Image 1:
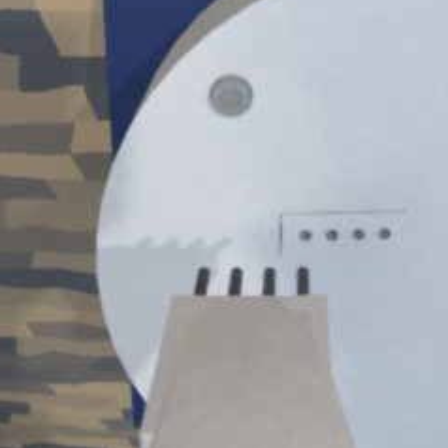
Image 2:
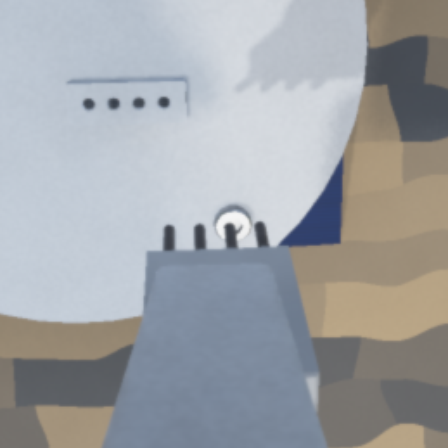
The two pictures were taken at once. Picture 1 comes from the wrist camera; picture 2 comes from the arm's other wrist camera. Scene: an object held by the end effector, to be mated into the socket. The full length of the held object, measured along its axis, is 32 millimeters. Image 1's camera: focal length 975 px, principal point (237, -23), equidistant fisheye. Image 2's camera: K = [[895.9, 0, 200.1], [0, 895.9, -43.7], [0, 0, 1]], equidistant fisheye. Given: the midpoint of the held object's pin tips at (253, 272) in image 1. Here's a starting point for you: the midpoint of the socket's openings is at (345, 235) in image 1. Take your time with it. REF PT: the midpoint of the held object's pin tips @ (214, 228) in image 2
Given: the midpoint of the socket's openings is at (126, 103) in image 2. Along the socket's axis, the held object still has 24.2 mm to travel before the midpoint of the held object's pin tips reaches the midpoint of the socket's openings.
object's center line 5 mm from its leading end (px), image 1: (251, 295)
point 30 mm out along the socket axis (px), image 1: (359, 357)
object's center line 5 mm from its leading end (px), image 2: (216, 248)
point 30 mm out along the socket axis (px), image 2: (111, 196)
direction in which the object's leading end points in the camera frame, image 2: [-0.03, -0.18, 0.98]
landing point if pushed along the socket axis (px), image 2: (207, 149)
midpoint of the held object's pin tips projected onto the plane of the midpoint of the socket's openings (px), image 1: (260, 186)
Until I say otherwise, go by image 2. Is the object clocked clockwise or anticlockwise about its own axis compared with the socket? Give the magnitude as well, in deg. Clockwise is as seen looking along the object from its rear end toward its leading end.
0°
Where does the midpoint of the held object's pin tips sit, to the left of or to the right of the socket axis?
right
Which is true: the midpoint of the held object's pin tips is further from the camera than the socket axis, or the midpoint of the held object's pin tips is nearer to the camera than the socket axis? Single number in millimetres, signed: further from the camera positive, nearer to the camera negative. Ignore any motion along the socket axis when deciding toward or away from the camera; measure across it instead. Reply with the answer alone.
6.6
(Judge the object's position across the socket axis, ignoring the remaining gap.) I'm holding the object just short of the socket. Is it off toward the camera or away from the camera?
It's off away from the camera.
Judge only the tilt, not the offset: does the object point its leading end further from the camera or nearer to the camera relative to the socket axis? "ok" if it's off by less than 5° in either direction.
ok
